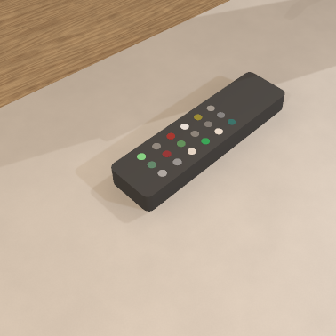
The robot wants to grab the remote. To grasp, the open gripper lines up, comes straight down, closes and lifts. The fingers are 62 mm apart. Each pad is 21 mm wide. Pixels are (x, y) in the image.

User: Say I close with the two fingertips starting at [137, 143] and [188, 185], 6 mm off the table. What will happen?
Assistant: It's held firmly, and lifts cleanly.
